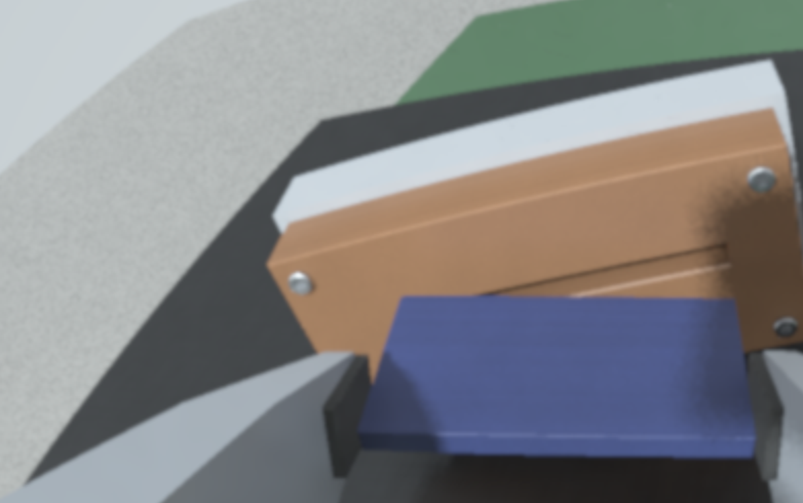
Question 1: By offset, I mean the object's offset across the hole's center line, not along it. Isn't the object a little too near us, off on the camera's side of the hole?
Yes

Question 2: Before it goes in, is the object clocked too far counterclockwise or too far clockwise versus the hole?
clockwise

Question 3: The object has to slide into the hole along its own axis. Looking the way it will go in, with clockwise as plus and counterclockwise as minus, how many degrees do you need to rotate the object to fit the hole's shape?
-14°

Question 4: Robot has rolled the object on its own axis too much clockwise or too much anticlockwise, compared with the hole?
clockwise
